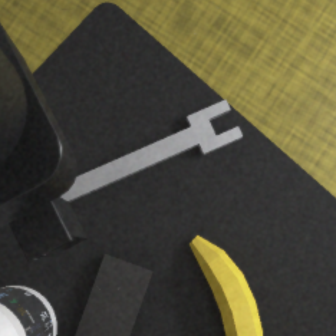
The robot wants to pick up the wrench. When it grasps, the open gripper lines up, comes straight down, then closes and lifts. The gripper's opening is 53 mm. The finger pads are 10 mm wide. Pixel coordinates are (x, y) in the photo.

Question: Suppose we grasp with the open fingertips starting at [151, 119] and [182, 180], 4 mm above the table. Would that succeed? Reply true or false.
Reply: true
